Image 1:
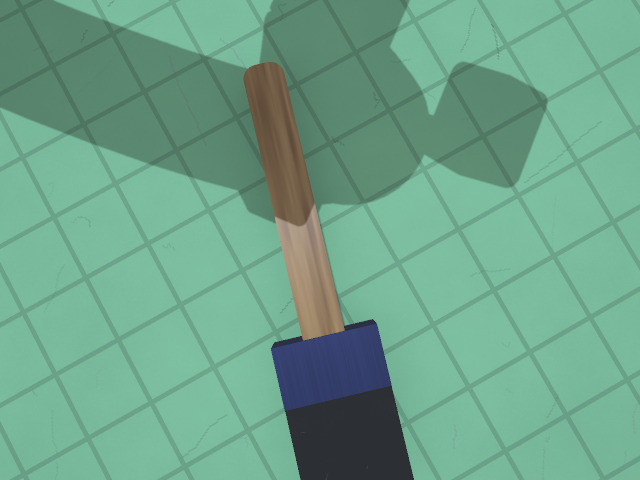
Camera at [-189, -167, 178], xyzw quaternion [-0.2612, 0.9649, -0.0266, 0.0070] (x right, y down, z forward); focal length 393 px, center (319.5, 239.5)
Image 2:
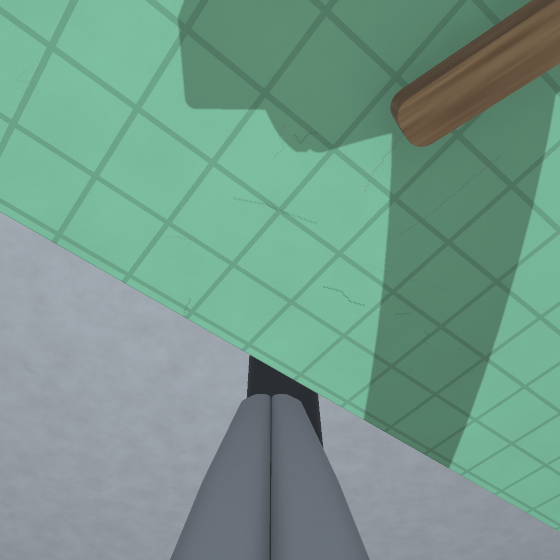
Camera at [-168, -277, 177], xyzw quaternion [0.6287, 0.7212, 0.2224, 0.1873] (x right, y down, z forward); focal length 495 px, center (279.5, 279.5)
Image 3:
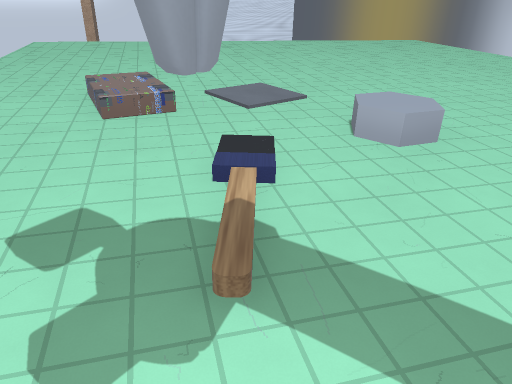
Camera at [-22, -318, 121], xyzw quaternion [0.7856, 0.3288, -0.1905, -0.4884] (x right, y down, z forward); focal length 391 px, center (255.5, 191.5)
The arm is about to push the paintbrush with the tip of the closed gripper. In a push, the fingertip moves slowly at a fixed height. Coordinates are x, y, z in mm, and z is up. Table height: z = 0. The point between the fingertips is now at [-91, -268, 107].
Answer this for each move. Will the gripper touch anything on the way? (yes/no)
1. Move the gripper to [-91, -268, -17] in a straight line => yes
